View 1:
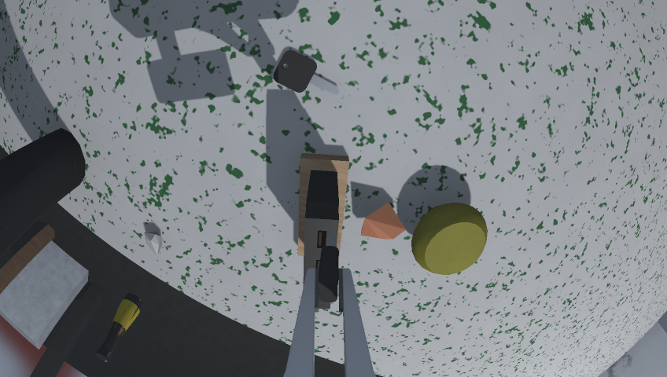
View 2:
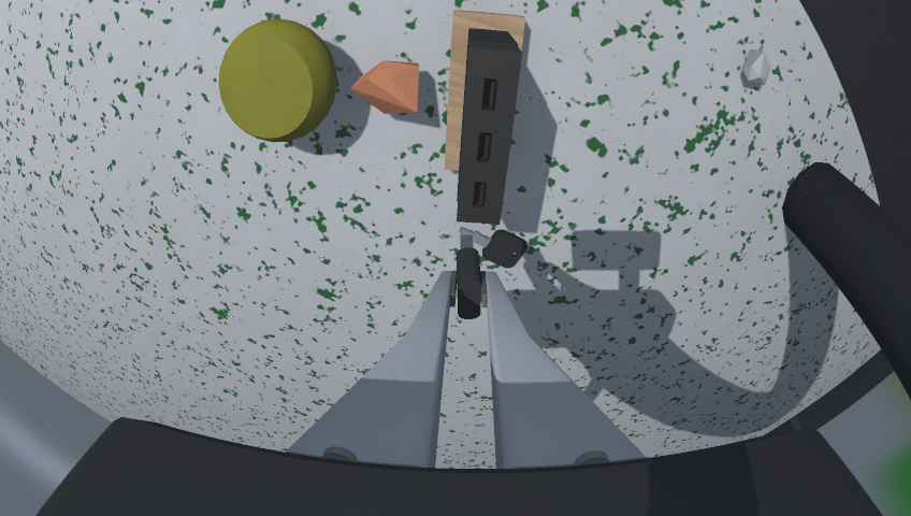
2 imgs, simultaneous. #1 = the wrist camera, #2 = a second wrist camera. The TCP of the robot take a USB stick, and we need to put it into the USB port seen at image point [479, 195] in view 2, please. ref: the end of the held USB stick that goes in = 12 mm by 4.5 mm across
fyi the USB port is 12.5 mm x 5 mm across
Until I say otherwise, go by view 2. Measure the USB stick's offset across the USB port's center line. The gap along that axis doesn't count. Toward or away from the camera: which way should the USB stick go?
Toward the camera
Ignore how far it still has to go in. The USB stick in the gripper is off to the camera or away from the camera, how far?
Away from the camera, 11.2 mm.
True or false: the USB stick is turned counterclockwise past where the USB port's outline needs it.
True
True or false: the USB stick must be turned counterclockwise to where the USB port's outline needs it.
False
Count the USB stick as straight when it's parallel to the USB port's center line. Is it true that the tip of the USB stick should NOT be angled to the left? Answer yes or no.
yes
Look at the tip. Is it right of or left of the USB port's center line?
Left
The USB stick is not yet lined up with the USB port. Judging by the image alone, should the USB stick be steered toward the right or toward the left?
Toward the right
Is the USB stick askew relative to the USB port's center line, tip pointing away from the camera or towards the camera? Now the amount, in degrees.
1 degree towards
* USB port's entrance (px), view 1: [321, 239]
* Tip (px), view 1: [331, 246]
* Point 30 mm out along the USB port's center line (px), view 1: [320, 275]
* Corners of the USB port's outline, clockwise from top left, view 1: [317, 230], [326, 230], [325, 248], [316, 248]
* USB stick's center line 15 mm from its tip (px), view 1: [329, 265]
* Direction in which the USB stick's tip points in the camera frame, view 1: [0.02, -0.42, 0.91]
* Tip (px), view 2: [466, 246]
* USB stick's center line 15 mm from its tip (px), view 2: [467, 272]
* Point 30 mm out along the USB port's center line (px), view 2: [480, 236]
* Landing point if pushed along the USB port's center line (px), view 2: [466, 217]
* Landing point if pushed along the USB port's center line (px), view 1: [330, 223]
